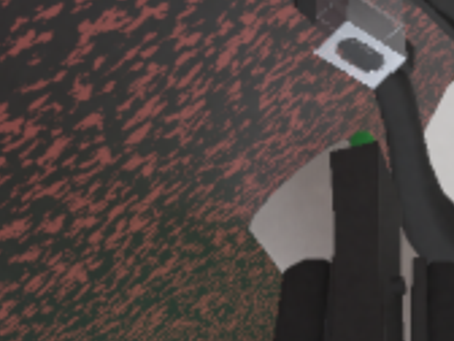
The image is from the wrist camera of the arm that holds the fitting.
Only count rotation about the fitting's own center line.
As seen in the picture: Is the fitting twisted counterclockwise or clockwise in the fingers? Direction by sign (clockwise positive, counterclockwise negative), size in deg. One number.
-15
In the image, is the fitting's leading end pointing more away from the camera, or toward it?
Away
